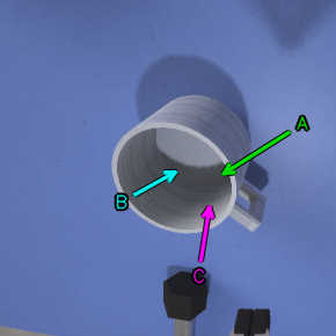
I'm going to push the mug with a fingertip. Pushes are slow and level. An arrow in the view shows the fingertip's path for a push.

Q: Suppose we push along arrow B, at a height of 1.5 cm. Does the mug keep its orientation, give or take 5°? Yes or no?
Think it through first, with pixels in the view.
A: The push goes from (134, 194) to (175, 172).
In the view, it goes mostly right.
The center of mass is at (199, 163). Projected to the push's height, it's at (204, 155).
The push's line passes through the center of mass.
Pushing right, through the center of mass, slides it with almost no turn.
Answer: Yes
